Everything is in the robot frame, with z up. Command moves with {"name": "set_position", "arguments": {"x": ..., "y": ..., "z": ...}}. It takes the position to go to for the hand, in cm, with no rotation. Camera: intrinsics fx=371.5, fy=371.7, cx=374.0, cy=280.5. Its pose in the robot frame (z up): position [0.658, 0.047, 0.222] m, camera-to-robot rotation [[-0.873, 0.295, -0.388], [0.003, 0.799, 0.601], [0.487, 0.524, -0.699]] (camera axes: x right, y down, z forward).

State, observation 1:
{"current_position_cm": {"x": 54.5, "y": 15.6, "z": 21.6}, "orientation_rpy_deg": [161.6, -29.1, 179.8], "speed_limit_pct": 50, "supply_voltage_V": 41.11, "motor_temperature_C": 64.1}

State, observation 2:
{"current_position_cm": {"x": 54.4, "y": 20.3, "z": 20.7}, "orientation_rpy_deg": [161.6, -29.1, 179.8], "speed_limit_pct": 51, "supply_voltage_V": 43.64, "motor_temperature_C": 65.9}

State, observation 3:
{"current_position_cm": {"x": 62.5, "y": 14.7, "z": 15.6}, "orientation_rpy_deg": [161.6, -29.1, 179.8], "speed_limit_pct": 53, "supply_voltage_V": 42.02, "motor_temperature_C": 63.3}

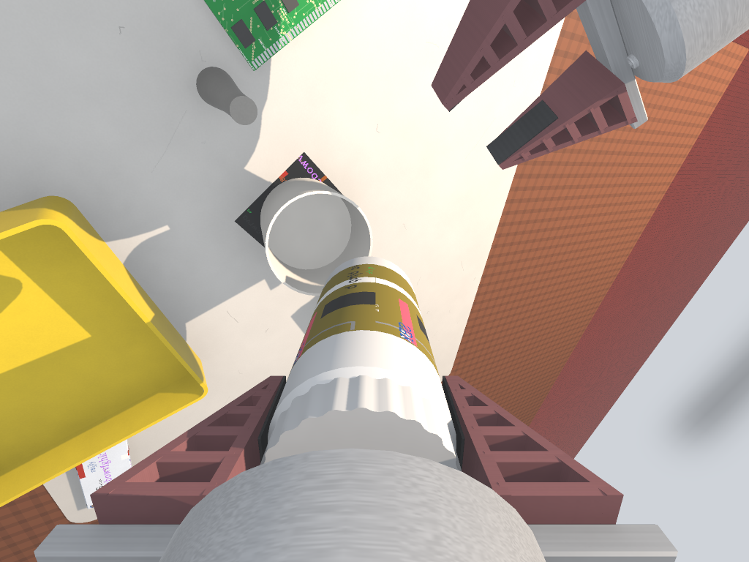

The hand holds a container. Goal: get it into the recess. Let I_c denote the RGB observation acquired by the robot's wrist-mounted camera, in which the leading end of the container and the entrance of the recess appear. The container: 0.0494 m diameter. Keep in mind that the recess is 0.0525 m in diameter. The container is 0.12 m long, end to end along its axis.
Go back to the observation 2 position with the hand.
{"name": "set_position", "arguments": {"x": 54.4, "y": 20.3, "z": 20.7}}
